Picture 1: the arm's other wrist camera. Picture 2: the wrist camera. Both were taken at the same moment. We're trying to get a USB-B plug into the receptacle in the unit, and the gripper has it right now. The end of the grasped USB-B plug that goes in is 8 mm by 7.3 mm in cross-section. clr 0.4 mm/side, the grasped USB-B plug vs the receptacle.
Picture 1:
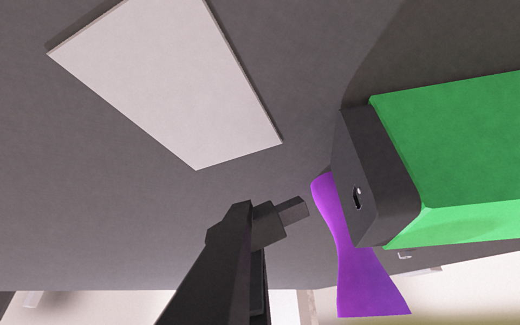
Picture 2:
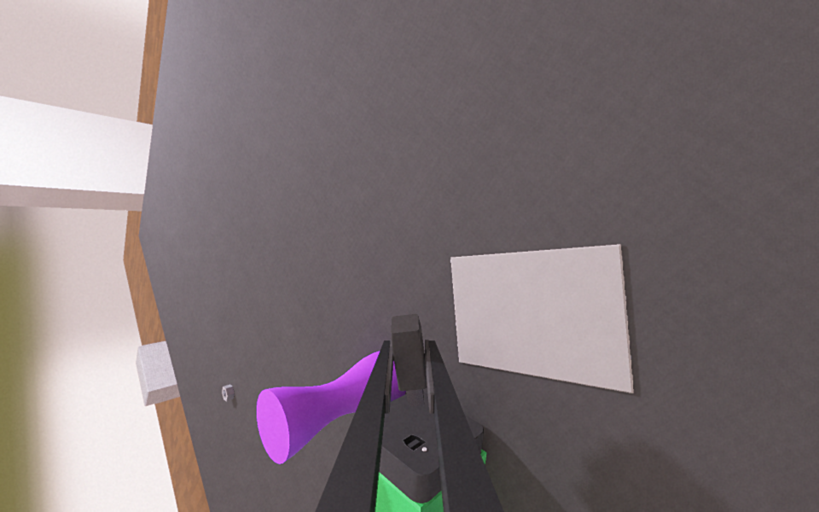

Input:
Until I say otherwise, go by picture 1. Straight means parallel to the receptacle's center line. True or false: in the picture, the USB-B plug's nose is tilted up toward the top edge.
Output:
True
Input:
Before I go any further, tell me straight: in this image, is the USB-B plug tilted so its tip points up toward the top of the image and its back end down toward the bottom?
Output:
Yes
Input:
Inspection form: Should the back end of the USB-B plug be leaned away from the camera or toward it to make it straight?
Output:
The back end should be leaned 8° away from the camera.
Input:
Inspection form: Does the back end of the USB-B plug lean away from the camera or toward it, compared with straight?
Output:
The back end leans 8° toward the camera.
